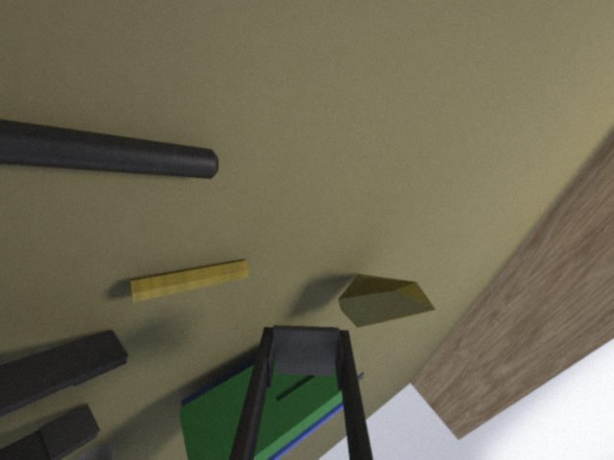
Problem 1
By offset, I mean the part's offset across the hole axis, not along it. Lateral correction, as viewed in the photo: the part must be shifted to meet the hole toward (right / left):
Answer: Left

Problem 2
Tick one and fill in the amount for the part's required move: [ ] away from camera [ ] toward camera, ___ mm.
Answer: Away from camera, 9.4 mm

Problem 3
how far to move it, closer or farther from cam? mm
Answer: farther, 9.4 mm

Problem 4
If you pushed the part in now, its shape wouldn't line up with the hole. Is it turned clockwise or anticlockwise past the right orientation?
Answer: It's turned clockwise past it.

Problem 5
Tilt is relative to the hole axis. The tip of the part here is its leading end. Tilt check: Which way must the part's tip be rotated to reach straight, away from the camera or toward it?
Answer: The tip must be rotated 6° away from the camera.

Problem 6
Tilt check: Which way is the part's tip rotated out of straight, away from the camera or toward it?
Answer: The tip is rotated 6° toward the camera.
